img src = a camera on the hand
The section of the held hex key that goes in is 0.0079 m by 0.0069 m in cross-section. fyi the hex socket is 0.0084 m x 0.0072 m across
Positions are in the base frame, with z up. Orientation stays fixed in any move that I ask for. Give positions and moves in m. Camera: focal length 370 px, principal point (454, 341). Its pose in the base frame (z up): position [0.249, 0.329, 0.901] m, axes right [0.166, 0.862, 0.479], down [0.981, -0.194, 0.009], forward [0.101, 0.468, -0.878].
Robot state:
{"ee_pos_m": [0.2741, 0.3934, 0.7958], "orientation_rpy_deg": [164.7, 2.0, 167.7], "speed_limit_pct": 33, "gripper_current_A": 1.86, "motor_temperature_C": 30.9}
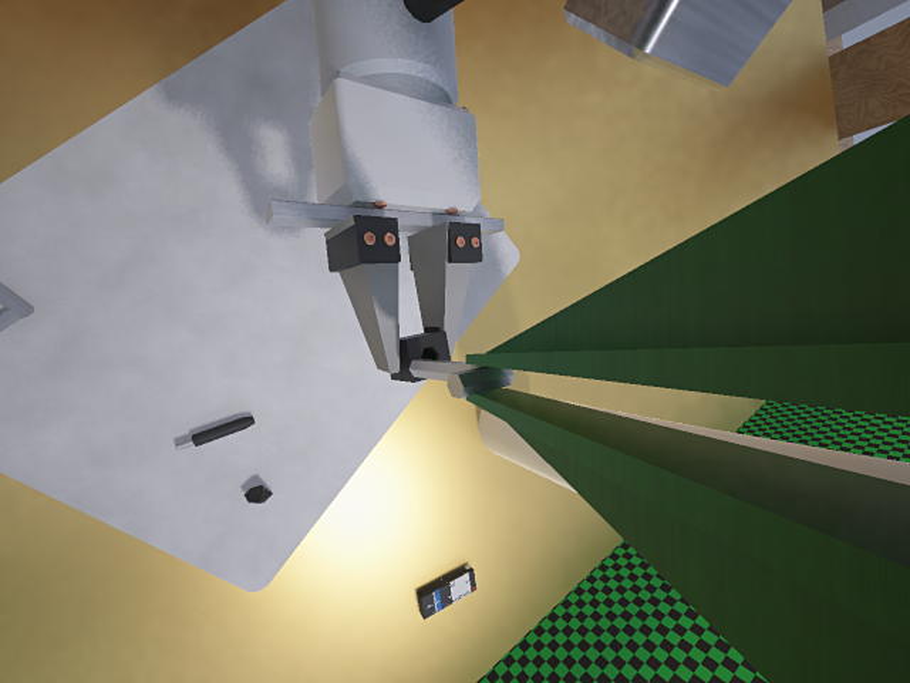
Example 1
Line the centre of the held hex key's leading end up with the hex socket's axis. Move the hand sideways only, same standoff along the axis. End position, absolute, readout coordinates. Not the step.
[0.2708, 0.4012, 0.7949]
